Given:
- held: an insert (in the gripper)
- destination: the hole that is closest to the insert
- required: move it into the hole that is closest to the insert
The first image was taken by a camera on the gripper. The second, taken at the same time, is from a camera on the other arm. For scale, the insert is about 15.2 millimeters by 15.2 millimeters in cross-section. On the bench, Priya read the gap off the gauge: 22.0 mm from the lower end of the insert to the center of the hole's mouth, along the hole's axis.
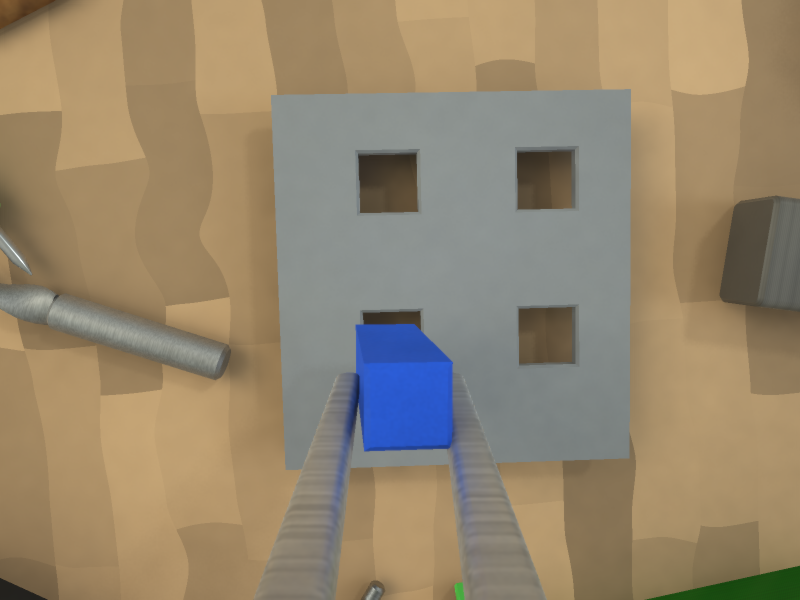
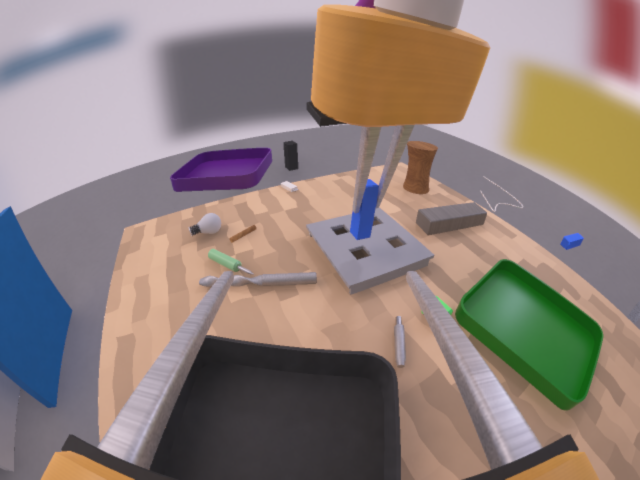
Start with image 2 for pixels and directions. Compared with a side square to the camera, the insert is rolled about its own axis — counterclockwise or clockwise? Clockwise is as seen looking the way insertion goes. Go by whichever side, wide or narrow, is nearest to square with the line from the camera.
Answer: counterclockwise
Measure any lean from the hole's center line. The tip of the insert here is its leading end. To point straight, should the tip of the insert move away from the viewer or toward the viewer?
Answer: away
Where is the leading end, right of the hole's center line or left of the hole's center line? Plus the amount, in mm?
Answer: left, 2.1 mm
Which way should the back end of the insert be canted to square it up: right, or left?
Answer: It should be canted left.
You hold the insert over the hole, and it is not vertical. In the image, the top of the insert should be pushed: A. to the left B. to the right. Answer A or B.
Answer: A
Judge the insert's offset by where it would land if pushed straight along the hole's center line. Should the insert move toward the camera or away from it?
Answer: away
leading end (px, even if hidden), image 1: (384, 352)
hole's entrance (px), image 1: (392, 341)
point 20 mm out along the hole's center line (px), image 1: (393, 351)
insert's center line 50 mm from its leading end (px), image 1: (404, 398)
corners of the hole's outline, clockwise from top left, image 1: (362, 312), (420, 311), (422, 368), (364, 370)
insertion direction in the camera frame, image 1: [-0.03, -0.07, 1.00]
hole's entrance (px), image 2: (360, 252)
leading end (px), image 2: (359, 235)
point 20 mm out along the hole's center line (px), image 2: (361, 236)
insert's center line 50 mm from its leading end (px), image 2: (366, 189)
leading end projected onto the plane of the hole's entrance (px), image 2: (358, 252)
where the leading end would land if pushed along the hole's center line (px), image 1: (384, 340)
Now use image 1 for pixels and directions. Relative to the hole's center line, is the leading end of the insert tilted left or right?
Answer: left
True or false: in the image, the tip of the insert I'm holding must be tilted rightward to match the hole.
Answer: True
